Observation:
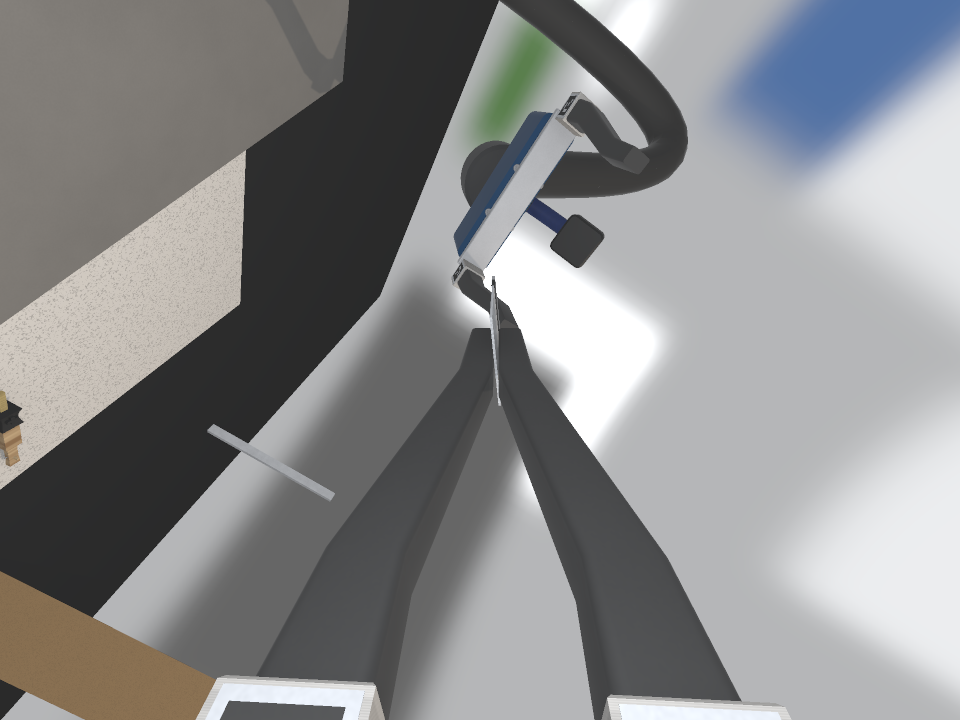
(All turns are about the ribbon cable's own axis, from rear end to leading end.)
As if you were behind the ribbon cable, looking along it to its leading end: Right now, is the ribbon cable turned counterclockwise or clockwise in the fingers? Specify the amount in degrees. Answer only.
Counterclockwise, 5°
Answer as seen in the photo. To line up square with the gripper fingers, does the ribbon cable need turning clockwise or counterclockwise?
Clockwise
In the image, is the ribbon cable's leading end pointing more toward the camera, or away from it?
Away
